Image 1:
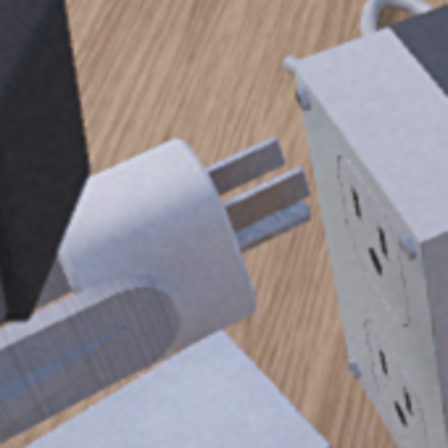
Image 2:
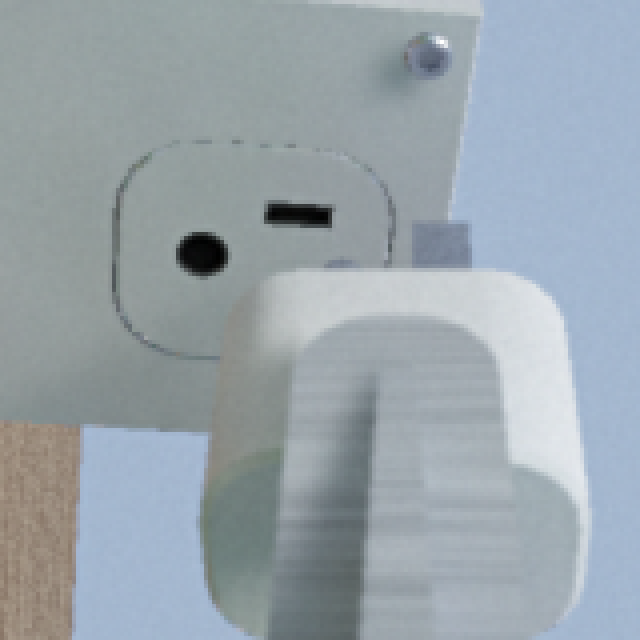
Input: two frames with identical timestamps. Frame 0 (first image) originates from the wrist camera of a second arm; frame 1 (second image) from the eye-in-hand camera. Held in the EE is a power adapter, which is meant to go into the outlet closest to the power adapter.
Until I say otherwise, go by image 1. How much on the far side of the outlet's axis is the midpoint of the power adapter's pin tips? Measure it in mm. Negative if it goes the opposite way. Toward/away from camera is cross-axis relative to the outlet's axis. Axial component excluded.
-6.9

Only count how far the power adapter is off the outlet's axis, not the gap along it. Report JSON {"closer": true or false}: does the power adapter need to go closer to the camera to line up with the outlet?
{"closer": false}

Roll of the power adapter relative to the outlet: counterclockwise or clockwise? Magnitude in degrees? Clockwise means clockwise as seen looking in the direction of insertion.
counterclockwise, 7 degrees

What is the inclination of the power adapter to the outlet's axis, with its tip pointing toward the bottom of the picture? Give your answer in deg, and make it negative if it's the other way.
-4

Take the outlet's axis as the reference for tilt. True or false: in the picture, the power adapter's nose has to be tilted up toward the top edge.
False
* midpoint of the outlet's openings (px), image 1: (372, 241)
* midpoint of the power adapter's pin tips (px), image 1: (300, 185)
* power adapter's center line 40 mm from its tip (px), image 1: (106, 278)
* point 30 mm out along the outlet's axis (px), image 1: (232, 300)
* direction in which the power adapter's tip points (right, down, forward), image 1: [0.85, -0.39, 0.34]
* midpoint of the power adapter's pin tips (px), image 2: (394, 273)
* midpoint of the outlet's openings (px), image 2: (251, 258)
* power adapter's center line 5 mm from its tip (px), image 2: (394, 299)
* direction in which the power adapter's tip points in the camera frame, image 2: [0.00, -0.63, 0.78]
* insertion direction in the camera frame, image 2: [-0.06, -0.59, 0.80]
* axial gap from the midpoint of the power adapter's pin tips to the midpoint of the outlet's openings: 10.8 mm
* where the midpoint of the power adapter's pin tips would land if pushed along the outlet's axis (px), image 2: (389, 225)
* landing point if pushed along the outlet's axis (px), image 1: (350, 165)
